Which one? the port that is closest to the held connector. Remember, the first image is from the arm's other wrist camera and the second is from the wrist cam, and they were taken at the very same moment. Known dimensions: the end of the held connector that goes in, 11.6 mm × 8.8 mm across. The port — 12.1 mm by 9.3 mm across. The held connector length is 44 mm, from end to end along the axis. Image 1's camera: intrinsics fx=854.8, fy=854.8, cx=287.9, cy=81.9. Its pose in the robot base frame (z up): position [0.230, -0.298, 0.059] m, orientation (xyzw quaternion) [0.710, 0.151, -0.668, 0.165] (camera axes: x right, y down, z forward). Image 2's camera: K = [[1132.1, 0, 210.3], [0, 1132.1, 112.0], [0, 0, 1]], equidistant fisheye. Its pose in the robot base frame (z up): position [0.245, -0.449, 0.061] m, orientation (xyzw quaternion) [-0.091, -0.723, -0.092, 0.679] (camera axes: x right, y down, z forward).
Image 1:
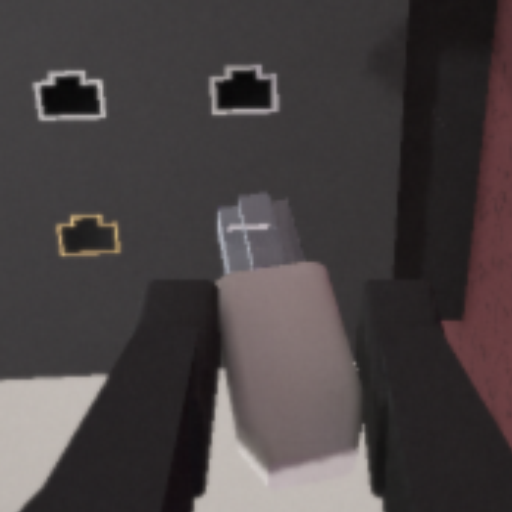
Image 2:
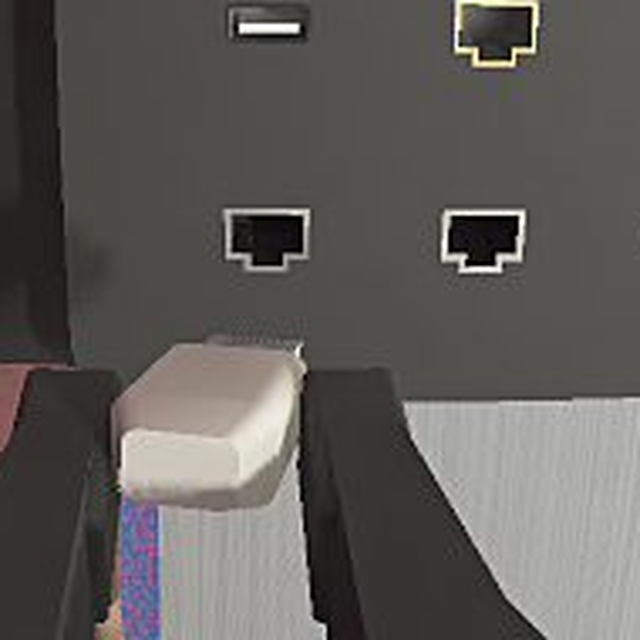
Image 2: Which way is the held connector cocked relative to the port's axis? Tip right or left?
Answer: right
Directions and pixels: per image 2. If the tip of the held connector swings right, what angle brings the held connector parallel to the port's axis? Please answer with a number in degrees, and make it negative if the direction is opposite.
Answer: -9
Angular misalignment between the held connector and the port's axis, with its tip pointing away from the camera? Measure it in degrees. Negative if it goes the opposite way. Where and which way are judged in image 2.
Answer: +13
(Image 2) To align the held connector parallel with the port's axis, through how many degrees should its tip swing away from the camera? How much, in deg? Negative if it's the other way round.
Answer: -13
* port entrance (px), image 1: (244, 94)
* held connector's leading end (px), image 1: (252, 216)
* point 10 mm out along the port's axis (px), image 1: (245, 116)
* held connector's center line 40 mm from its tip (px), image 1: (305, 442)
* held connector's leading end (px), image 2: (256, 361)
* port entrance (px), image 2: (266, 234)
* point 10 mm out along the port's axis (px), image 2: (265, 256)
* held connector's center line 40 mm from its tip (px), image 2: (187, 459)
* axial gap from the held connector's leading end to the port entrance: 46.0 mm
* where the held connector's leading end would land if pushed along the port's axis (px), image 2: (262, 236)
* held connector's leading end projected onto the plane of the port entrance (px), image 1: (247, 92)
